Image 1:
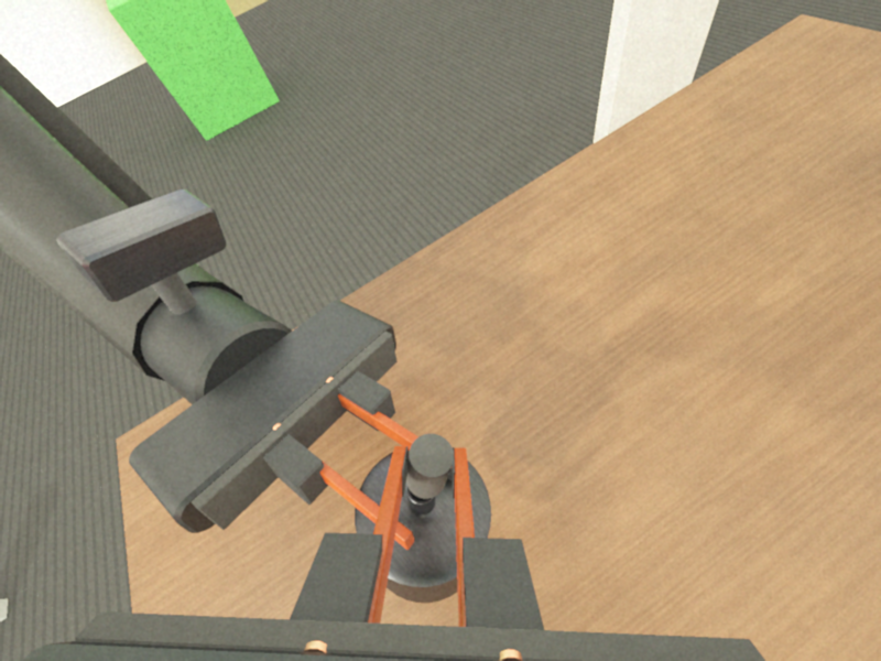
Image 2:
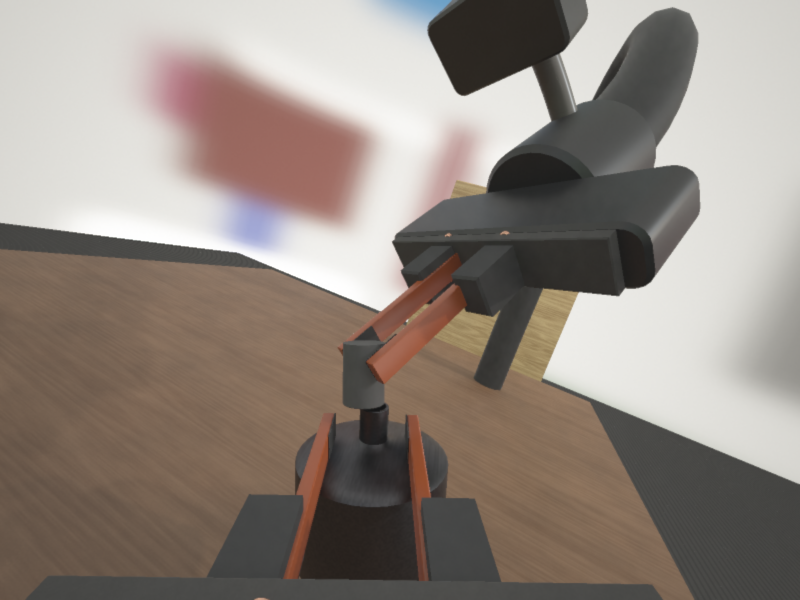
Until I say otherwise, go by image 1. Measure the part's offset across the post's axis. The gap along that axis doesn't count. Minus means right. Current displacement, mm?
-2 mm
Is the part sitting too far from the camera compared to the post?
Yes
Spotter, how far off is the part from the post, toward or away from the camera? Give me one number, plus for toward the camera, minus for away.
-4 mm
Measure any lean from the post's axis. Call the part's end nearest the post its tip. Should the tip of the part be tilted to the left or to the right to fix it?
The tip should be tilted to the right.
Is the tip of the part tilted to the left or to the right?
The tip is tilted to the left.
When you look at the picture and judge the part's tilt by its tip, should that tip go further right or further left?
The tip should go further right.
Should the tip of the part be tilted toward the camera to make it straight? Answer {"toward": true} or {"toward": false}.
{"toward": true}
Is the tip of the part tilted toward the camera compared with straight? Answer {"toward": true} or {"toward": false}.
{"toward": false}
